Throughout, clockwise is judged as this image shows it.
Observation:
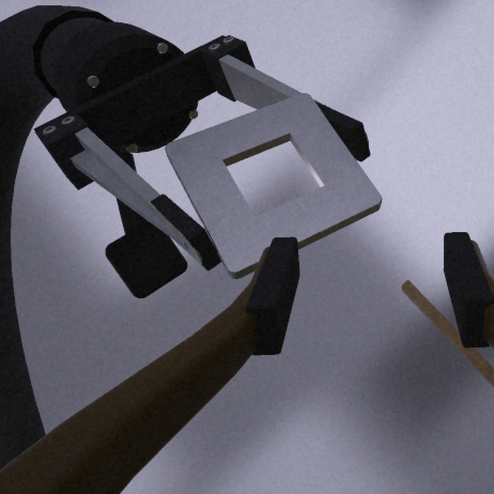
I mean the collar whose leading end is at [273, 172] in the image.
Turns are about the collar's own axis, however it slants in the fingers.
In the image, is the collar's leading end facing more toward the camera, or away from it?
toward
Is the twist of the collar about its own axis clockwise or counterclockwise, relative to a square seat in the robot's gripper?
clockwise
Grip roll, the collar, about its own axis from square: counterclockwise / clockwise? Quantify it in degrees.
12 degrees clockwise
